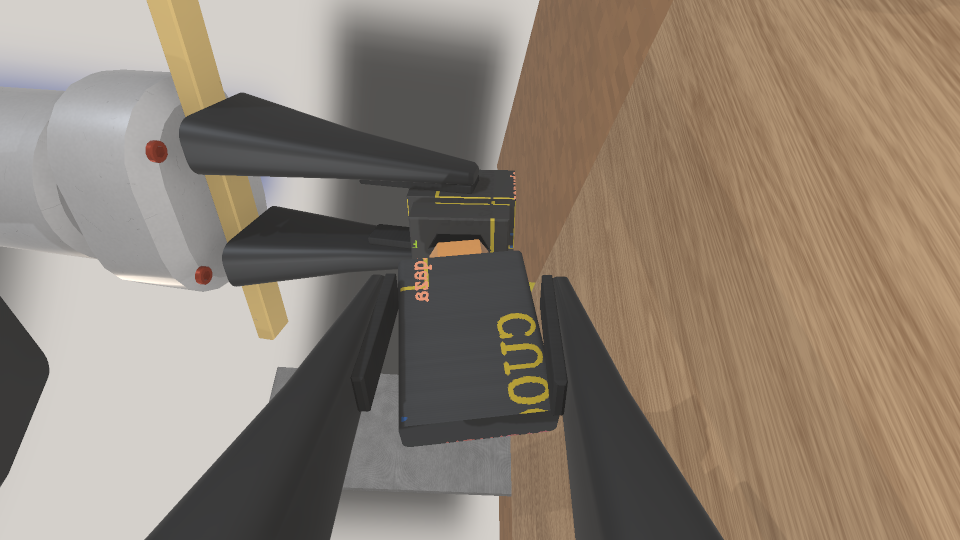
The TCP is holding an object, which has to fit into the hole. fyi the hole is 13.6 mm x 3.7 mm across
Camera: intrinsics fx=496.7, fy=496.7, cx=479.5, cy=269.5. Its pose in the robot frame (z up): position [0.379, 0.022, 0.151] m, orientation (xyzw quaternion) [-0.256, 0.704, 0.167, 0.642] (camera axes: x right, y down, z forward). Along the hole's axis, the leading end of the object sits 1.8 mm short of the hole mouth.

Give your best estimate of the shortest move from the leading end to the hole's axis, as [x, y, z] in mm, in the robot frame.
[0.0, 0.0, 0.0]

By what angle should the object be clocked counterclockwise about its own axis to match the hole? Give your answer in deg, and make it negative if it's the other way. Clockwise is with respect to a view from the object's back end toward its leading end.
-1

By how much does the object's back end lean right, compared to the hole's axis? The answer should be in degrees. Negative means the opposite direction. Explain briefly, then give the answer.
Leading end at [458, 246]
30 mm back along its center line: [472, 361]
If it were straight, that would be at [444, 336]
The difference has a component of 31.4 px right
At about 5.61 px/mm, that's 31.4 / 5.61 = 5.6 mm
Its back end leans asin(5.6 / 30) = 11° that way, so its leading end points left
=> 11

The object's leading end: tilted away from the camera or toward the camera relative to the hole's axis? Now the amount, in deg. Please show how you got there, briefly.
If it were straight, the object would be seen about 32° from end-on
It's seen about 45° from end-on
Its back end leans 45 - 32 = 13° away from the camera, so its leading end points toward the camera
=> toward, 13°

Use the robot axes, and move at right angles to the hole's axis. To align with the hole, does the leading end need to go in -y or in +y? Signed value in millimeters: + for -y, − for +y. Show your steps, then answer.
Move right ≈ 0.0 mm, along [-0.09, 0.00, -1.00]
Move away from the camera ≈ 0.0 mm, along [0.00, 1.00, 0.00]
y: 0.0 × 0.0 + 0.0 × 1.0 = 0.0 mm
=> 0.0
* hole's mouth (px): [459, 242]
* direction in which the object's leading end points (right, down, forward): [-0.11, -0.73, 0.67]
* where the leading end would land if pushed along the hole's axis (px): [459, 242]
